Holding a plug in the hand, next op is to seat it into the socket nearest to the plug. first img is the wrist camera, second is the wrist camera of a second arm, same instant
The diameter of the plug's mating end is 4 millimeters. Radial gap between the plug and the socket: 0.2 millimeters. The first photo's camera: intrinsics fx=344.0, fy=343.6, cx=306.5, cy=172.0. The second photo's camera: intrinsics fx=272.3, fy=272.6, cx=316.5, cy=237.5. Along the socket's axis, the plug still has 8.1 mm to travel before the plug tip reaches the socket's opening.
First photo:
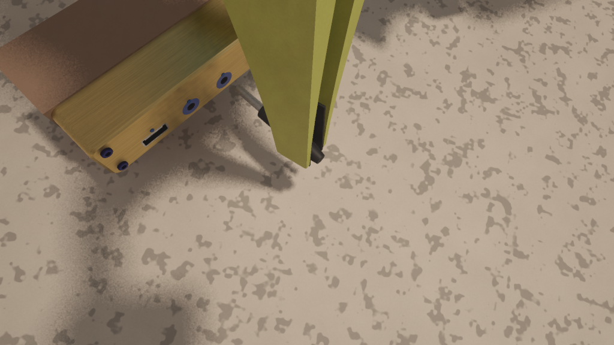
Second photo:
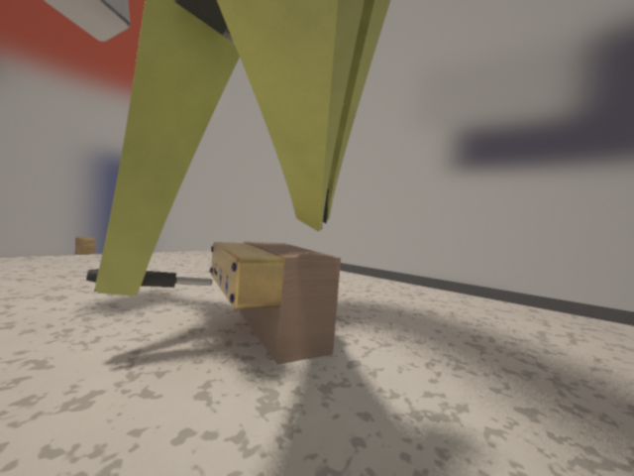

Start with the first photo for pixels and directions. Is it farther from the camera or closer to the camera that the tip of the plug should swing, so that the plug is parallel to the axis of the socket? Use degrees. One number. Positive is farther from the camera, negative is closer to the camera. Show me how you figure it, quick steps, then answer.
If it were straight, the plug would be seen about 65° from end-on
It's seen about 60° from end-on
Its back end leans 65 - 60 = 5° closer to the camera, so its tip points farther from the camera
Final answer: -5
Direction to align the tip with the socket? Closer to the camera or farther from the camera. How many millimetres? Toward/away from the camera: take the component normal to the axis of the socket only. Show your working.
The first photo: tip at (236, 87), socket at (224, 80)
The second photo: tip at (212, 282), socket at (226, 285)
Let g be the gap along the axis, d the offset away from the first photo's camera, and s the offset downward in the first photo
s ≈ -1.7 mm
In the first photo it looks 6.3 mm out along the axis: 0.89 g + 0.46 d = 6.3
In the second photo it looks -2.0 mm across the axis (down is positive): 0.99 d + 0.1 s = -2.0
Solving: g = 8.0 mm, d = -1.8 mm
Final answer: farther, 1.8 mm
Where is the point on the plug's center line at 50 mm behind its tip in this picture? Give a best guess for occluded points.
(314, 154)
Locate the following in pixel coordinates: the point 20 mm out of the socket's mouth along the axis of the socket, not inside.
(253, 107)
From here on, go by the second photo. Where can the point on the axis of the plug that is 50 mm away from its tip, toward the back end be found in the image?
(98, 275)
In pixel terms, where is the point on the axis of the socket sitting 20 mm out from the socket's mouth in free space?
(187, 286)
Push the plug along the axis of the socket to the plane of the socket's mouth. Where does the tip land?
(227, 281)
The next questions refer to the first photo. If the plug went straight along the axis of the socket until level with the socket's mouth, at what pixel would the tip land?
(225, 76)
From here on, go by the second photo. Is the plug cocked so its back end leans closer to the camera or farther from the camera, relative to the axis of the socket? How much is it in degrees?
closer, 1°
